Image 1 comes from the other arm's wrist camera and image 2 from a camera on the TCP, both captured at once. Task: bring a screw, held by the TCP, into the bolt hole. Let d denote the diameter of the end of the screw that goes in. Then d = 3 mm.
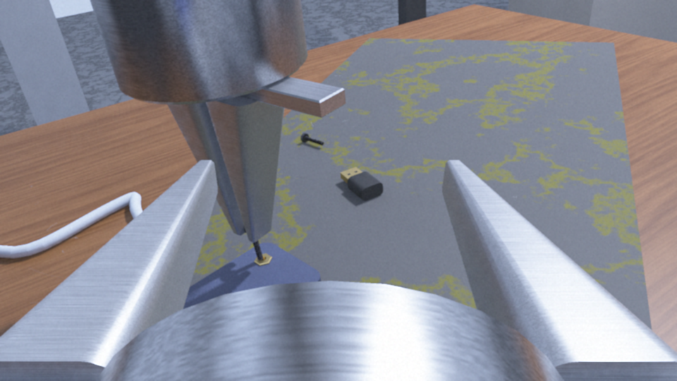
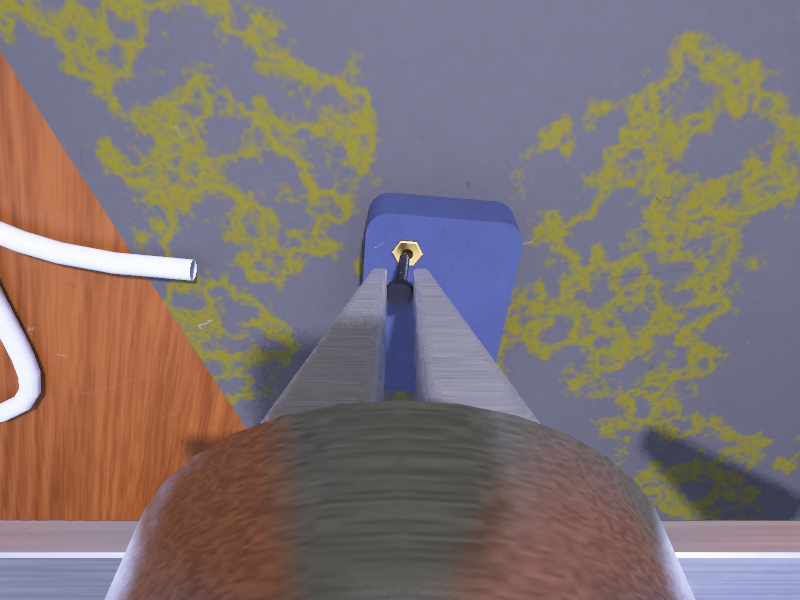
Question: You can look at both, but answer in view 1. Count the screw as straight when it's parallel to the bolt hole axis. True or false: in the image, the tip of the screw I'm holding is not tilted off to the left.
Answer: True
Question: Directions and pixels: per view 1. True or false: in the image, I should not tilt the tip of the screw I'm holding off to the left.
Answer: False
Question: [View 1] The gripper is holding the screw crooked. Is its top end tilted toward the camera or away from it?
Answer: away
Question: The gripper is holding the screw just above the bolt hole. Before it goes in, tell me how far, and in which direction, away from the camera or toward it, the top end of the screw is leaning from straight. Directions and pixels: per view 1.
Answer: 3 degrees, away from the camera
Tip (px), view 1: (260, 258)
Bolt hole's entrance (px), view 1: (262, 258)
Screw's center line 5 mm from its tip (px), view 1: (258, 250)
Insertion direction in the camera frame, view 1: [0.10, 0.85, 0.52]
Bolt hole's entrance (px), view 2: (407, 254)
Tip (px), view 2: (404, 257)
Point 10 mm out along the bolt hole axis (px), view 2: (407, 271)
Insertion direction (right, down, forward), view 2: [0.00, -0.54, 0.84]
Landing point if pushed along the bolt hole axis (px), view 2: (404, 257)
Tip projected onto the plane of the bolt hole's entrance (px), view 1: (260, 258)
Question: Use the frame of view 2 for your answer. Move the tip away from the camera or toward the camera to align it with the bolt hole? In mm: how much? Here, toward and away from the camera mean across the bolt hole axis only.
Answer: Toward, 0.9 mm
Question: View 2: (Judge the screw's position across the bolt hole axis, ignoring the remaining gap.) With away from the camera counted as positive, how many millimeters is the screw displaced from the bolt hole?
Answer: 0.9 mm
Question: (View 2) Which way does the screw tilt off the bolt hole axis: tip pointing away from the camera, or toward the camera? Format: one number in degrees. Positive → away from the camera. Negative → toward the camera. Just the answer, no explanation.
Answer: -1
